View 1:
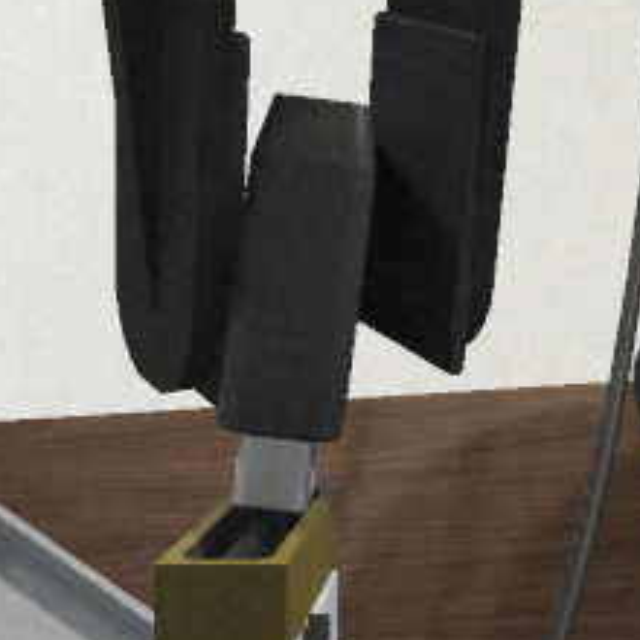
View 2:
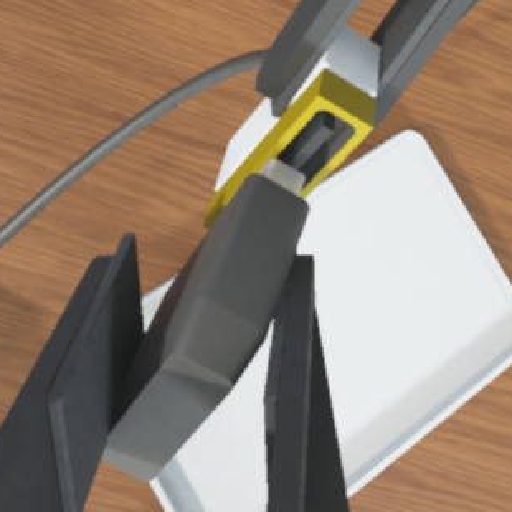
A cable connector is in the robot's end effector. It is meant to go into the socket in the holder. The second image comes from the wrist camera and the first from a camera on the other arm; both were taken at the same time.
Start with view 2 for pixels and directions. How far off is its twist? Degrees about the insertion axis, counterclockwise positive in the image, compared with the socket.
+5

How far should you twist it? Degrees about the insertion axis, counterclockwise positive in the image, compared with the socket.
-5

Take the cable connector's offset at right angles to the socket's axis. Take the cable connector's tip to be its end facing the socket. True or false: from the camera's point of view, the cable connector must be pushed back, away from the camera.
False

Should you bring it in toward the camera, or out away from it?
In toward the camera

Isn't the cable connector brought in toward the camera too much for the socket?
No

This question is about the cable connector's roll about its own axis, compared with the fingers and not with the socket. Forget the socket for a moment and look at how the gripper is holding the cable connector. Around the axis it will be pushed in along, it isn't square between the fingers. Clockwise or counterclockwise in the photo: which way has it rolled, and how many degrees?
clockwise, 30 degrees

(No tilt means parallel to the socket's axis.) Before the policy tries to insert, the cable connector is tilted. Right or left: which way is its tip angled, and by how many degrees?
Right, 7 degrees

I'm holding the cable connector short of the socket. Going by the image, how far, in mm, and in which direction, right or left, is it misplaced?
4.5 mm, left
